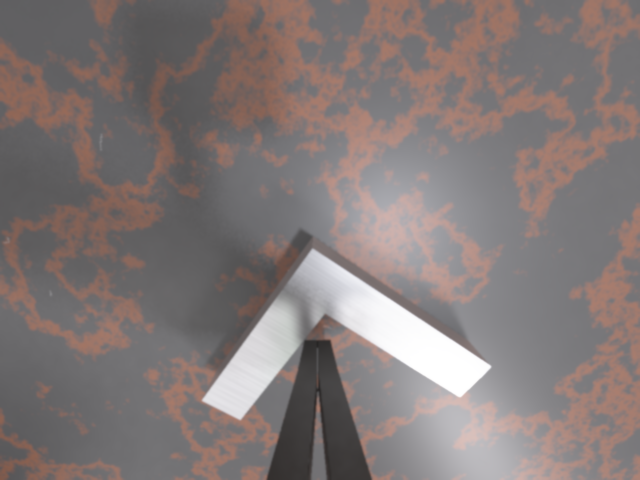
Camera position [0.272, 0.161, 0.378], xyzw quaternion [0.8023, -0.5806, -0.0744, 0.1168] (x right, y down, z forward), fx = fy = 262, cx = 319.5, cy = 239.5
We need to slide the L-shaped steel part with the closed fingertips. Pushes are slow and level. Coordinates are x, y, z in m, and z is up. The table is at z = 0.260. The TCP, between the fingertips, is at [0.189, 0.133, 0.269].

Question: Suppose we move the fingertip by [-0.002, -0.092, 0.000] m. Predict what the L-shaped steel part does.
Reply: It slides along with almost no turn.
